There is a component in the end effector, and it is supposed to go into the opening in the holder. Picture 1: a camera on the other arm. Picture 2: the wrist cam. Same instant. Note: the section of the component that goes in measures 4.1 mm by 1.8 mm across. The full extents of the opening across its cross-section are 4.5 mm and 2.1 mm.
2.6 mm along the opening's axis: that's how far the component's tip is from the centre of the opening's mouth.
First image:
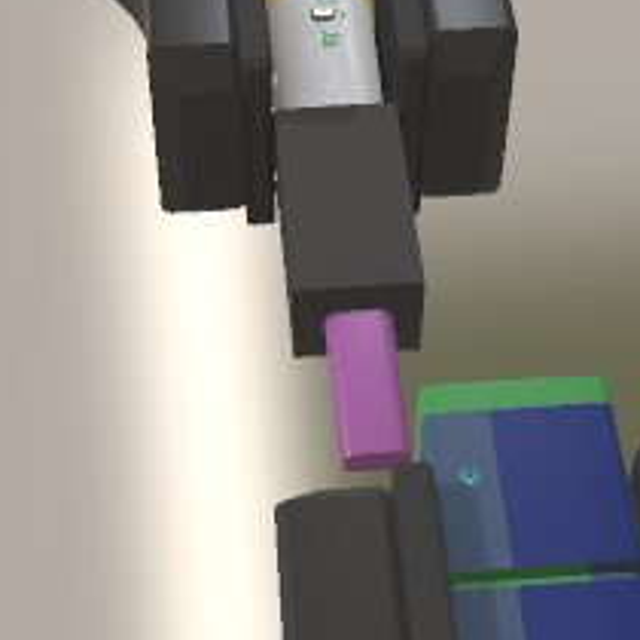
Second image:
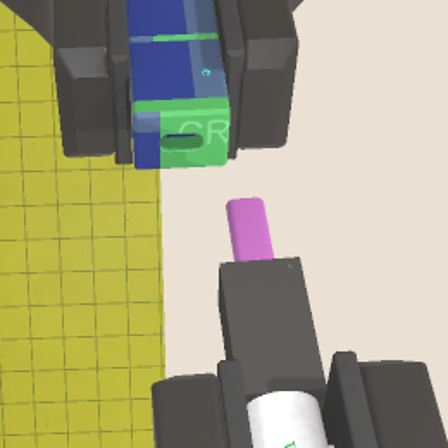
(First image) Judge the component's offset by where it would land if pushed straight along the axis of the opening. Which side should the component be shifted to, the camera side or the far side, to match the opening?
The camera side, 5.6 mm.

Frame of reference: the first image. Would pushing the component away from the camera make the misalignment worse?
Yes

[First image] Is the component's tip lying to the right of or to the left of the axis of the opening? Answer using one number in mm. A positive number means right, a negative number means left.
-7.4

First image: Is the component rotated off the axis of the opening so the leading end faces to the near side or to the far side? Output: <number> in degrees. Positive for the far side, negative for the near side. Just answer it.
-0.5

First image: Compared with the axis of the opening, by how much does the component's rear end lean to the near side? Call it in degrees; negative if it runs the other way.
-0.5

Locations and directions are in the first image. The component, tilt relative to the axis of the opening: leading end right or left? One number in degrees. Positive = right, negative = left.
1.0

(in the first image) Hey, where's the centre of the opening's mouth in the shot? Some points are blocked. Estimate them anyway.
(507, 420)

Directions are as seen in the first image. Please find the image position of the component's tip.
(376, 462)

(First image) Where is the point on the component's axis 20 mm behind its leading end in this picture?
(343, 212)

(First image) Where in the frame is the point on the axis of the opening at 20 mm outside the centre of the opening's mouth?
(462, 156)

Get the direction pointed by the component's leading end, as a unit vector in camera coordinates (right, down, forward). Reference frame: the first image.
[0.08, 0.81, -0.58]

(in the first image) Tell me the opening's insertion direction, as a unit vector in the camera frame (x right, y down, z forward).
[0.06, 0.82, -0.57]

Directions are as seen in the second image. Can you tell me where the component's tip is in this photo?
(244, 203)

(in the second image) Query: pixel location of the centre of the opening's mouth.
(181, 142)

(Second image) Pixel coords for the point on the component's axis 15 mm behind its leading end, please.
(263, 312)

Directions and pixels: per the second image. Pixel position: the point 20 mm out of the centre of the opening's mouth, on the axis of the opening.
(197, 289)

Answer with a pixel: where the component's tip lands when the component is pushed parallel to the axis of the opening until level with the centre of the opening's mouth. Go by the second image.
(242, 186)

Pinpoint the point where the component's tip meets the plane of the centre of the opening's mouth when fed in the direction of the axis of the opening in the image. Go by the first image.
(381, 499)
